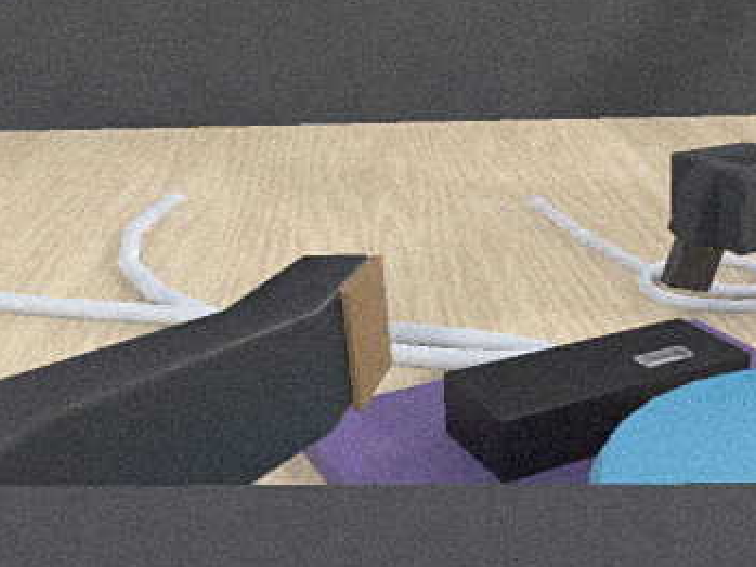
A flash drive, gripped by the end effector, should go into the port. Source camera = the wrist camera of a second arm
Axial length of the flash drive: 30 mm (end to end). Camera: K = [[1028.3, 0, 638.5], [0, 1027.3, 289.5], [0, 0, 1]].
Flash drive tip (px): (684, 286)
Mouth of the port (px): (663, 356)
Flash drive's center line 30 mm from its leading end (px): (728, 166)
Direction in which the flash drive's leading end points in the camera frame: [-0.32, 0.89, 0.31]
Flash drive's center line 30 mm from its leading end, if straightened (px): (689, 160)
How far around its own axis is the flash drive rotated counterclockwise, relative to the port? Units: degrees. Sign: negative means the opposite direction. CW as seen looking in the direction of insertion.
-3
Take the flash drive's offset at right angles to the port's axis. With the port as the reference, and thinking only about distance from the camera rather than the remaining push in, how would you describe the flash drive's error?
Closer to the camera than the target
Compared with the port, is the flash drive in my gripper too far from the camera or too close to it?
It's too close to the camera.
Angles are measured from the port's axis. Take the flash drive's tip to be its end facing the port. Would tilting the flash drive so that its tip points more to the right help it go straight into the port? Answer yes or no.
yes
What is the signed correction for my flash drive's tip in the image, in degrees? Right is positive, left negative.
17°
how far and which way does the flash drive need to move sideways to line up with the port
4 mm left
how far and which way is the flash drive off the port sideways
4 mm right
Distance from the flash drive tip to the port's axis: 5 mm
